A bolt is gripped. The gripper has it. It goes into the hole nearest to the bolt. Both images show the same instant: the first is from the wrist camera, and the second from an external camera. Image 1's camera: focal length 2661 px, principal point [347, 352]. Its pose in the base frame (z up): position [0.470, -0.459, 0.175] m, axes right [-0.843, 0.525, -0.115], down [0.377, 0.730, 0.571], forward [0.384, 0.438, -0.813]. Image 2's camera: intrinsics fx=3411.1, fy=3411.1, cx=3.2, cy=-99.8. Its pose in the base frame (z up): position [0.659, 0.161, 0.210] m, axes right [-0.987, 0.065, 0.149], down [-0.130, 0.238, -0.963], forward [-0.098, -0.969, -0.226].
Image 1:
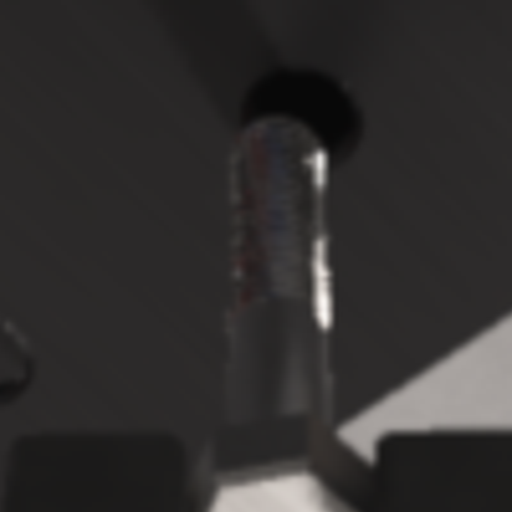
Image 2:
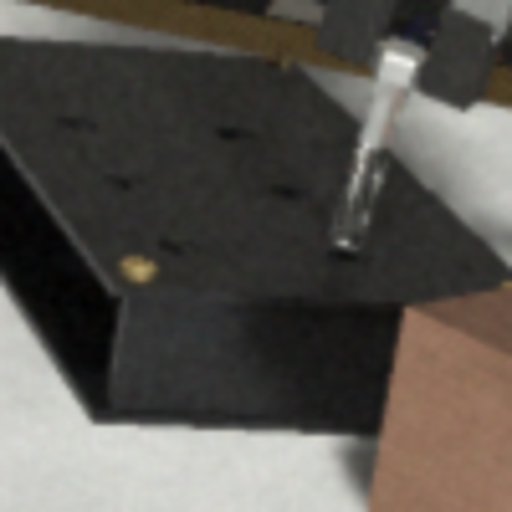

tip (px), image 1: [276, 154]
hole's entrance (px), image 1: [302, 119]
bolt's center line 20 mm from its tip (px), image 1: [278, 344]
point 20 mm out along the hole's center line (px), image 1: [258, 288]
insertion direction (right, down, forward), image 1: [0.11, -0.57, 0.81]
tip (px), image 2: [344, 240]
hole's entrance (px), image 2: [350, 257]
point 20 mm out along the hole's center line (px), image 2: [370, 148]
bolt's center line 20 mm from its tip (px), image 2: [376, 138]
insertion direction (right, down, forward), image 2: [-0.15, 0.96, 0.23]
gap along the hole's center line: 2.9 mm
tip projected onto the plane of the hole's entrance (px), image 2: [341, 256]
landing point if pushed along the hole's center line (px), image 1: [282, 131]

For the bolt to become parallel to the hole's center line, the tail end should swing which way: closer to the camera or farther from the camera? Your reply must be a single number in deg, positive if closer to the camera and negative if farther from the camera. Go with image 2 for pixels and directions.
-6

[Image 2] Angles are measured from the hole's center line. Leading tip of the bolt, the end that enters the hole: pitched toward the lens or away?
Away

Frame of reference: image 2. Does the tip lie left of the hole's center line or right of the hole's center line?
left

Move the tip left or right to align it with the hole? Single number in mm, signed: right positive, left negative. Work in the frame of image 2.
1.6
